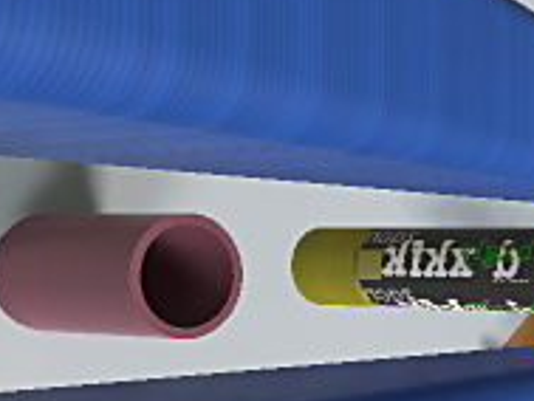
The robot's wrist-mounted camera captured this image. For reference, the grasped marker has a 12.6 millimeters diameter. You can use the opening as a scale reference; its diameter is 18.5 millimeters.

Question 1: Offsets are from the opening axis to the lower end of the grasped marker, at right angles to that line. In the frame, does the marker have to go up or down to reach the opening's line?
It has to go down in the frame.

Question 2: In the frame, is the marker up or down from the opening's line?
It's up from the line in the frame.

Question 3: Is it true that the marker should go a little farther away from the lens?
Yes
